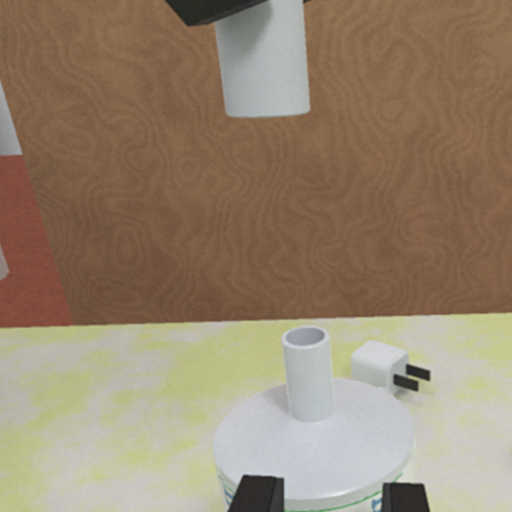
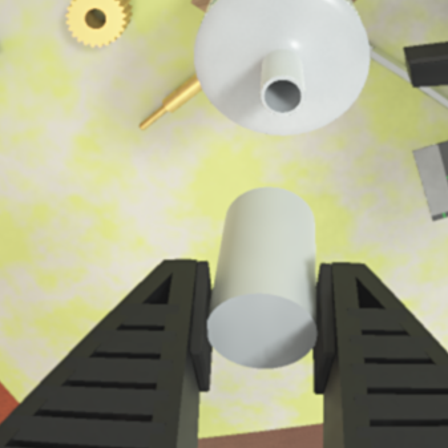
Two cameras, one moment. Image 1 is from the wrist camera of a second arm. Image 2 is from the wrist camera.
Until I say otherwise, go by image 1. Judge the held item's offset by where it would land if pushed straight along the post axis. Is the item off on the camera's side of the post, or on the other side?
the other side

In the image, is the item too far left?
Yes

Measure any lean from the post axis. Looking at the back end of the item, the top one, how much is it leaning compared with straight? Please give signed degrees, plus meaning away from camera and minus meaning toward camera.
+2°

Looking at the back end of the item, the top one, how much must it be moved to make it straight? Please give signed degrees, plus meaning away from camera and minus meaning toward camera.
-2°
